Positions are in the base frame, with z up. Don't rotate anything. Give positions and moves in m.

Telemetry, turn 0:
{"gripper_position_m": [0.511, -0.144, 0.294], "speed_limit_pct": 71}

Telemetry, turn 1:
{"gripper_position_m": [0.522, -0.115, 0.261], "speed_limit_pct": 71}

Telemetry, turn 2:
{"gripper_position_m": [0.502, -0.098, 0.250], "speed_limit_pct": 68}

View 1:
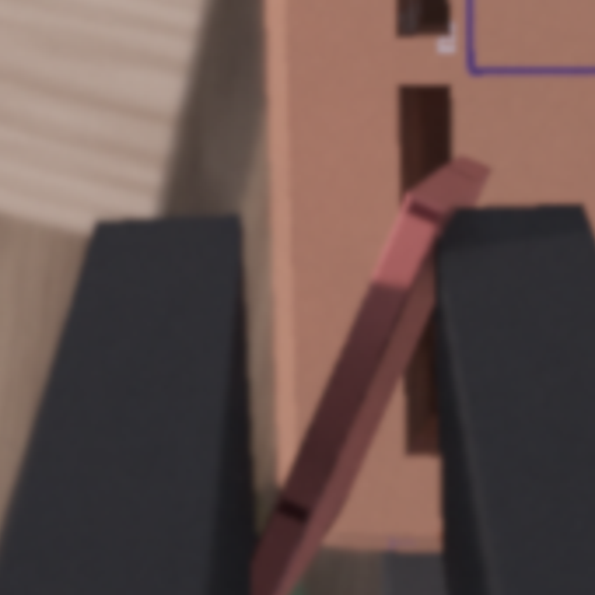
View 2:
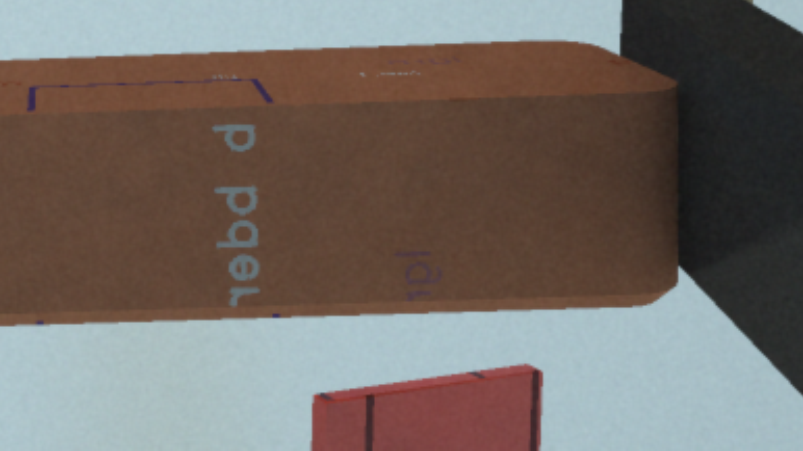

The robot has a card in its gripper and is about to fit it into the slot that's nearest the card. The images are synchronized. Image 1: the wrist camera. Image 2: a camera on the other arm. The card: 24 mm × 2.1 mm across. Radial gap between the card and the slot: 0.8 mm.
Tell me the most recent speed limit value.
68%
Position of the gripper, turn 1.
[0.522, -0.115, 0.261]
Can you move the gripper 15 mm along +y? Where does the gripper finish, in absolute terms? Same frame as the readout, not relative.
[0.502, -0.083, 0.250]
